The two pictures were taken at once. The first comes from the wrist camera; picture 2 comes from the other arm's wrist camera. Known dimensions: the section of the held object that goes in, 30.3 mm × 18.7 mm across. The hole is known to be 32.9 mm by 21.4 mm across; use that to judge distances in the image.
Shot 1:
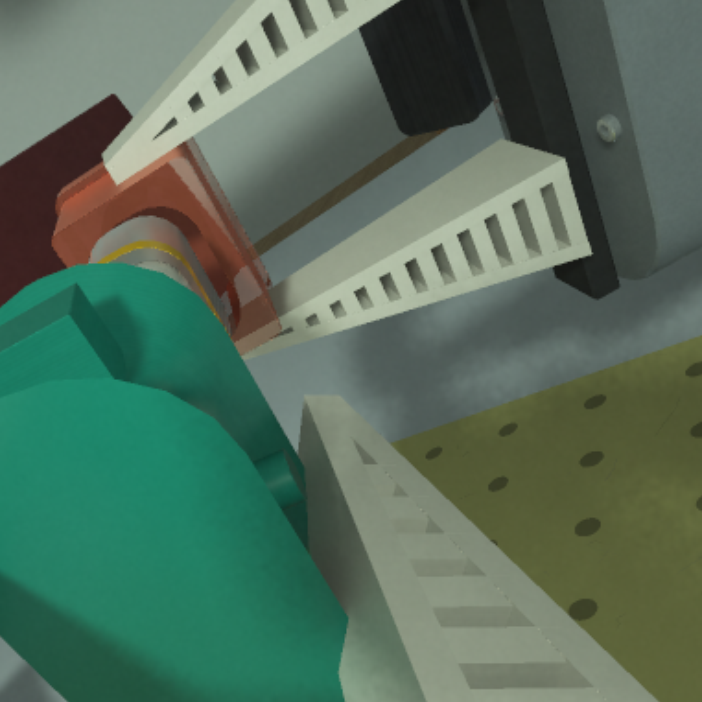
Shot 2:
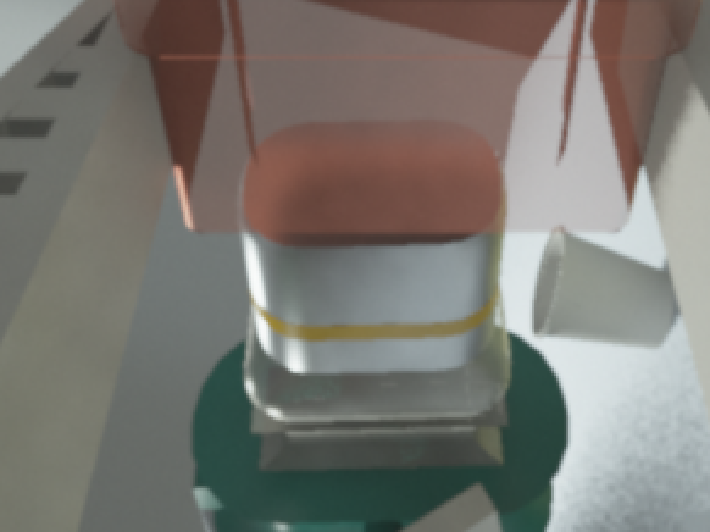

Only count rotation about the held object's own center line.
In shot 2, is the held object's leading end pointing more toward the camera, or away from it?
Toward
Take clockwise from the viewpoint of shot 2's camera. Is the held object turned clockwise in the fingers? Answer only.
Yes
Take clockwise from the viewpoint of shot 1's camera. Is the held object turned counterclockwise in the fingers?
Yes
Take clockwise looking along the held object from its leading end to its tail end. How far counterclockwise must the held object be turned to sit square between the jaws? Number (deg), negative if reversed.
29
